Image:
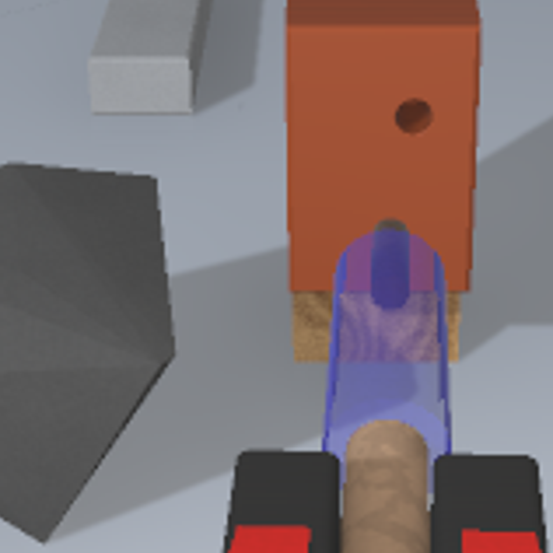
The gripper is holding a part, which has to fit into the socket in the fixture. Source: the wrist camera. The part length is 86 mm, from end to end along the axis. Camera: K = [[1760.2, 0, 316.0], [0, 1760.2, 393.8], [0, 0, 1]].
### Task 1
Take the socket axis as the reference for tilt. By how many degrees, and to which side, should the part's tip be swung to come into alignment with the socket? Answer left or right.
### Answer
2 degrees, left

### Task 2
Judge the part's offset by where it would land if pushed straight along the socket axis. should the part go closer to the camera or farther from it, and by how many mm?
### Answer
closer to the camera, 2 mm

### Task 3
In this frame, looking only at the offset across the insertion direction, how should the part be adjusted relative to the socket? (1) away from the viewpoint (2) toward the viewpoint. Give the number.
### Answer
2

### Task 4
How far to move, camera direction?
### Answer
2 mm toward the camera.

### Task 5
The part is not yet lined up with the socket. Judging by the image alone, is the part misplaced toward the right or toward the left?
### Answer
Toward the left
